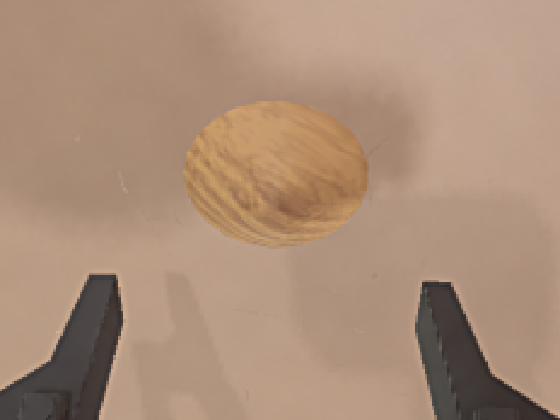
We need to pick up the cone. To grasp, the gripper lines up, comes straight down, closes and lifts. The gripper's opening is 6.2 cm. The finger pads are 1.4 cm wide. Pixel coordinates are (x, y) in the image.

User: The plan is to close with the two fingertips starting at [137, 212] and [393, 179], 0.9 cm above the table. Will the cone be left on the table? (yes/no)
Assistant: yes
